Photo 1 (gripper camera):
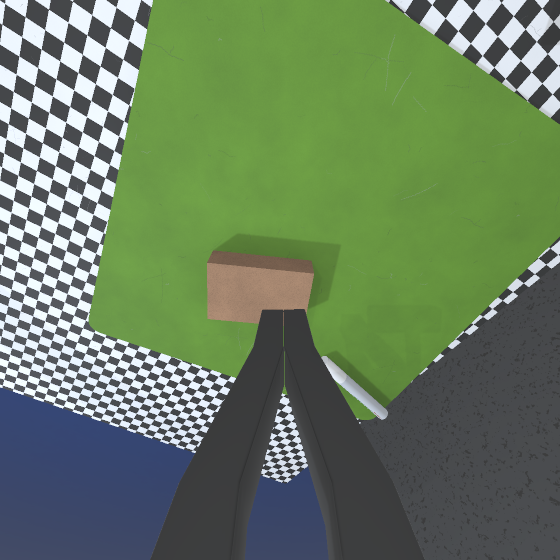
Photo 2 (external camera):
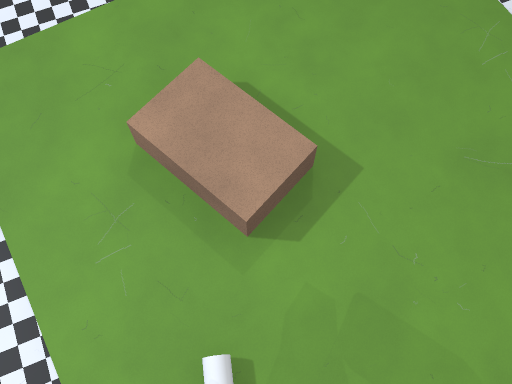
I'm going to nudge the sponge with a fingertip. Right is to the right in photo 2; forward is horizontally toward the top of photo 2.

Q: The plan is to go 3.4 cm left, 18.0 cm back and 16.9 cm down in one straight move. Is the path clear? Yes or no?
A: Yes
